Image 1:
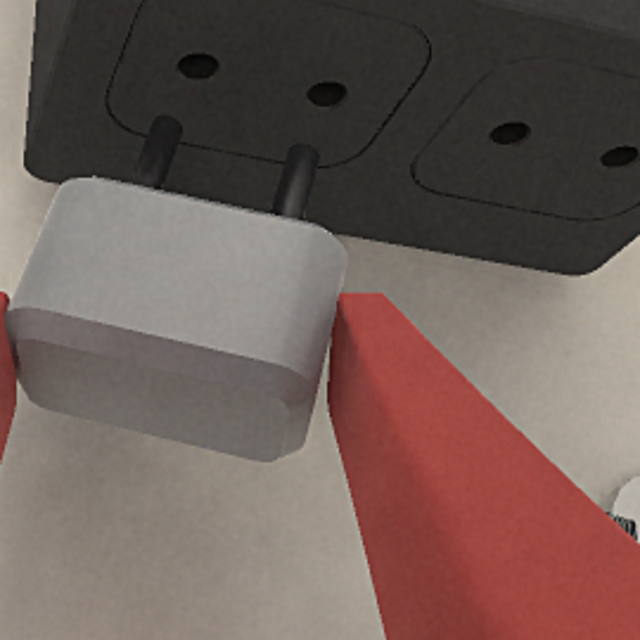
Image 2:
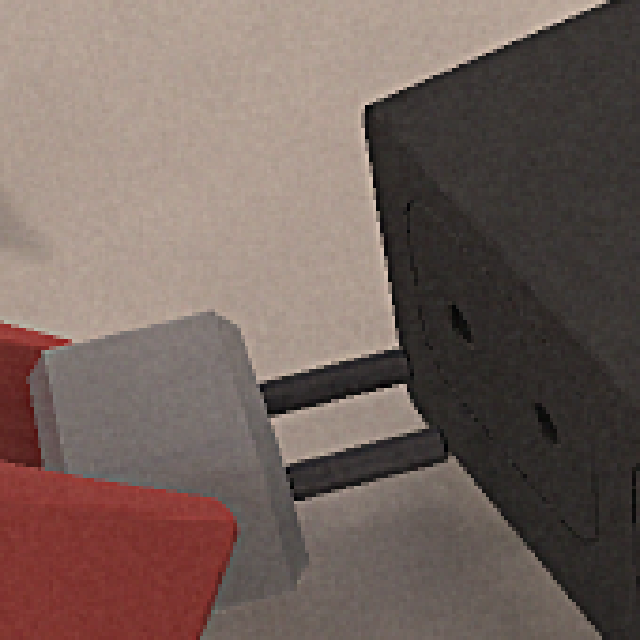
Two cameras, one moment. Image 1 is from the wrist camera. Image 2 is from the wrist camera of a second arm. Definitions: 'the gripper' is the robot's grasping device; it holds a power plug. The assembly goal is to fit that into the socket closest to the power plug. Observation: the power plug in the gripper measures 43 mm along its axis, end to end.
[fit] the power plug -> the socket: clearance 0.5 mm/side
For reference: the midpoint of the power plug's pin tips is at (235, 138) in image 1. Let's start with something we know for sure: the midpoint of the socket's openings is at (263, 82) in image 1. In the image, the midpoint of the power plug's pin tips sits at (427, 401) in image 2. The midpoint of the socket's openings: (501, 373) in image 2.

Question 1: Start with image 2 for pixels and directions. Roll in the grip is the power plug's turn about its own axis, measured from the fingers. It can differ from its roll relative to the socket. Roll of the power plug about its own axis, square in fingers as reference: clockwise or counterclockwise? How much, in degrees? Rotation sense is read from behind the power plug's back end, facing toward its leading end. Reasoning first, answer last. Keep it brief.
Across its leading end, its midline runs from (424, 387) to (430, 416)
Square in the fingers, that would run from (424, 386) to (430, 416)
So it's rolled about 1° clockwise
Answer: 1° clockwise
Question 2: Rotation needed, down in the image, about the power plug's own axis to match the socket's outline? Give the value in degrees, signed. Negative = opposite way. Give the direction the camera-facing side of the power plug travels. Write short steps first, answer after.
Across its leading end, its midline runs from (424, 387) to (430, 416)
Matched to the socket, that would run from (425, 390) to (429, 413)
So it's rolled about 17° up in the image
Answer: 17
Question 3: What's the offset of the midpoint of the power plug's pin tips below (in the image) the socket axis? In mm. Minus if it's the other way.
-0.9
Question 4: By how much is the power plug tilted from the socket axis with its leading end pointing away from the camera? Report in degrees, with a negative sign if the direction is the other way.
-10
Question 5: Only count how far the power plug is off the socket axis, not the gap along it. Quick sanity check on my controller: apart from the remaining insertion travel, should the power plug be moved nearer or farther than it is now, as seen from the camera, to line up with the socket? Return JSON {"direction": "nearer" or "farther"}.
{"direction": "nearer"}
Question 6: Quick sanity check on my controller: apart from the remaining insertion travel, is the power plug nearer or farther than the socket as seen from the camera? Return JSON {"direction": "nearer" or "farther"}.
{"direction": "farther"}
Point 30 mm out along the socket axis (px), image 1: (272, 267)
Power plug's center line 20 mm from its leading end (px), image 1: (199, 251)
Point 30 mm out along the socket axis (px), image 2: (272, 487)
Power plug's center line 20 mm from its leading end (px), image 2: (258, 445)
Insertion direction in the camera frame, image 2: [0.80, -0.45, 0.39]
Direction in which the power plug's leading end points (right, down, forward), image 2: [0.93, -0.27, 0.24]
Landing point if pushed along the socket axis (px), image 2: (488, 371)
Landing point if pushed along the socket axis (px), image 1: (234, 90)
